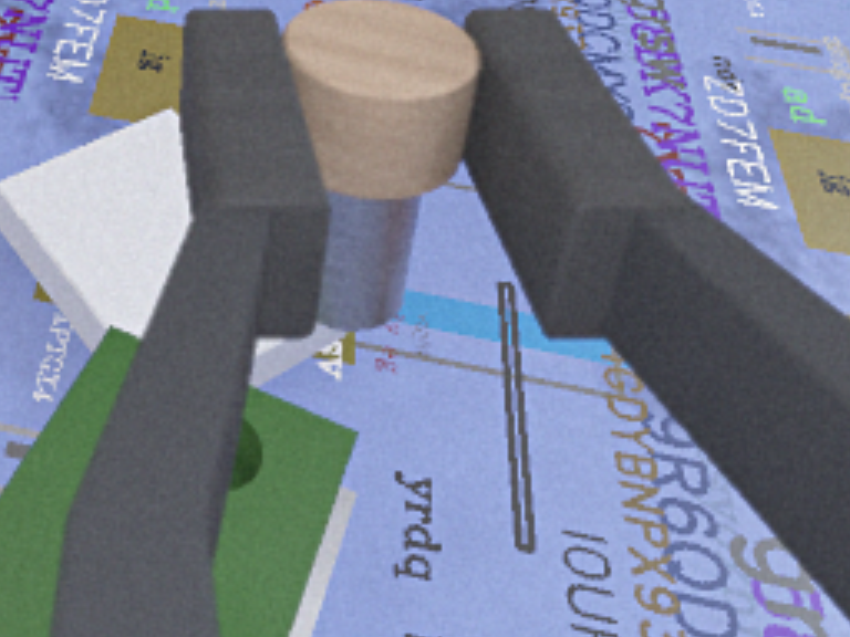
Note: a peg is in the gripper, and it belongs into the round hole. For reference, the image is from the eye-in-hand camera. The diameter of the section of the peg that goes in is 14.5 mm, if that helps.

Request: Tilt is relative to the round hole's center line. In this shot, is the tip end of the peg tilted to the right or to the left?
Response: It's tilted to the right.
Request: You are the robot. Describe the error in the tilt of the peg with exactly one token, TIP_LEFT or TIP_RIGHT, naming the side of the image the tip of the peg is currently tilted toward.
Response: TIP_RIGHT
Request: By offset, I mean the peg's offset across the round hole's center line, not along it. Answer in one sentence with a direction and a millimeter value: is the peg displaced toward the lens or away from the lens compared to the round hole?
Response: It is displaced 2.4 mm toward the lens.
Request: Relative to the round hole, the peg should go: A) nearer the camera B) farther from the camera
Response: B
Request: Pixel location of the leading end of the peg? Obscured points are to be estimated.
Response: (341, 301)
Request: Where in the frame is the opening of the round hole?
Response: (204, 443)
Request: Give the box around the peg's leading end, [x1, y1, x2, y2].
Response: [300, 274, 383, 331]
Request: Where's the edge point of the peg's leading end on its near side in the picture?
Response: (335, 329)
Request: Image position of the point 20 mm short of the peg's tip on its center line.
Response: (360, 173)
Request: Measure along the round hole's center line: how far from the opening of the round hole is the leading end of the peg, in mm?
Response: 34.6 mm
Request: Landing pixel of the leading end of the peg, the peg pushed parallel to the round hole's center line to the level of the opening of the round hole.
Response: (280, 485)
